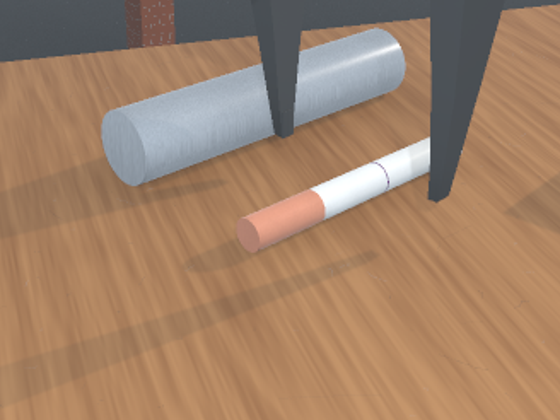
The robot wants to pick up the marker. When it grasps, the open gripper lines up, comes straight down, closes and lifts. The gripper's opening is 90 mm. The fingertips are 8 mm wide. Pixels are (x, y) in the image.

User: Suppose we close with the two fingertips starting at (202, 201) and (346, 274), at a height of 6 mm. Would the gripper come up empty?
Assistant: No
